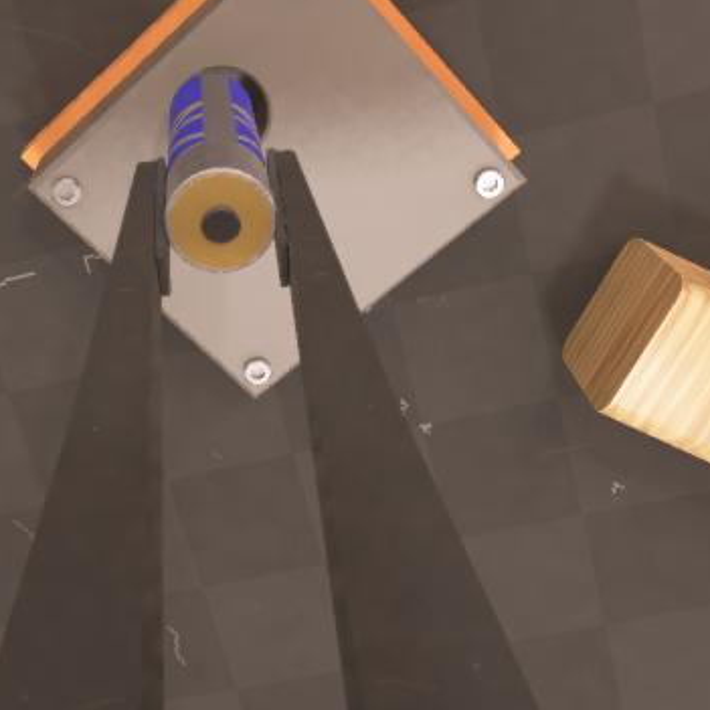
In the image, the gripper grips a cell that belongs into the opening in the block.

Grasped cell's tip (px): [210, 112]
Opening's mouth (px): [221, 115]
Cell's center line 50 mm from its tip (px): [220, 222]
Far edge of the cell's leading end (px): [213, 151]
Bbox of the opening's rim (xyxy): [174, 69, 268, 160]
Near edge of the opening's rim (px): [218, 69]
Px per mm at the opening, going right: 5.5
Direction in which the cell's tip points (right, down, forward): [-0.02, -0.37, 0.93]
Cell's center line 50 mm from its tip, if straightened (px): [215, 220]
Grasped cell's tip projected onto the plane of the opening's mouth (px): [210, 102]
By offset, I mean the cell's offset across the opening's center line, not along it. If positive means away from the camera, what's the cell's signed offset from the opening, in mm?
-2.5 mm
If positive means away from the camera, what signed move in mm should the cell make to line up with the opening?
+2.5 mm
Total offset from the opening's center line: 3.1 mm
